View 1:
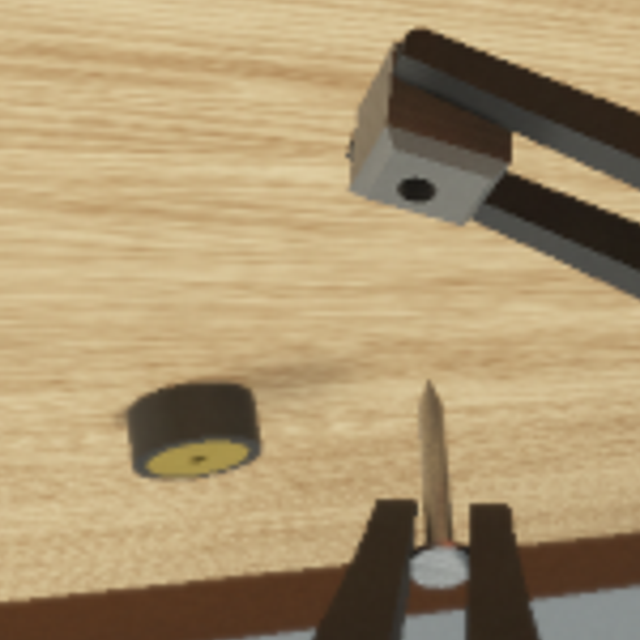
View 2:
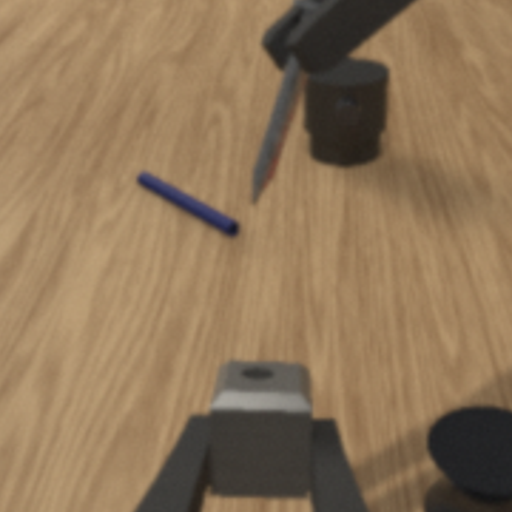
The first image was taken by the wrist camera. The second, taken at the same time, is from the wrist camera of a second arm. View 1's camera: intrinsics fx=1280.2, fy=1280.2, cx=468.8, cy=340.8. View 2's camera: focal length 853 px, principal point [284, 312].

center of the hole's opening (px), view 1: [417, 190]
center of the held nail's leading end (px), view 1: [428, 380]
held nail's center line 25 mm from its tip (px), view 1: [440, 547]
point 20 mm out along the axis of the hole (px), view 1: [406, 322]
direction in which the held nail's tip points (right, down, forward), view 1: [-0.07, -0.69, 0.72]
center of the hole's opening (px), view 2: [257, 373]
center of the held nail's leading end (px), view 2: [252, 205]
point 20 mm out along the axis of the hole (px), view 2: [261, 245]
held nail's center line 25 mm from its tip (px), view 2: [311, 26]
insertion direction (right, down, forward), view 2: [-0.03, 0.96, 0.29]
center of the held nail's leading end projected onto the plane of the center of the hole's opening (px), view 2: [248, 382]
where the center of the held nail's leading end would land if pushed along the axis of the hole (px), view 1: [440, 203]
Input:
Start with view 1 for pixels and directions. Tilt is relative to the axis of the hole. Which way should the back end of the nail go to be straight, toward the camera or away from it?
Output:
Away from the camera, by 16°.
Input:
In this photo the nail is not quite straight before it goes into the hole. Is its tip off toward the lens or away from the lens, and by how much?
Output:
Away from the lens, 16°
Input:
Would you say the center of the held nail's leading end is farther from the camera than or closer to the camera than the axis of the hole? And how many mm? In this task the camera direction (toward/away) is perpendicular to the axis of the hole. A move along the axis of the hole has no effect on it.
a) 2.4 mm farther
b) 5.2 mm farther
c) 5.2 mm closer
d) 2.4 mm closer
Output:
a
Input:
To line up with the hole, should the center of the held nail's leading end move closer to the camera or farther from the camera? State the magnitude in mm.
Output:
closer, 2.4 mm
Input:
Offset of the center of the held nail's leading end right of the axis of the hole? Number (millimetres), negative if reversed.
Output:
3.1
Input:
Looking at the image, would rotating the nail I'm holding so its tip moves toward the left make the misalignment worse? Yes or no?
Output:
Yes
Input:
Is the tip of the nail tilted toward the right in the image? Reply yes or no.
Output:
no
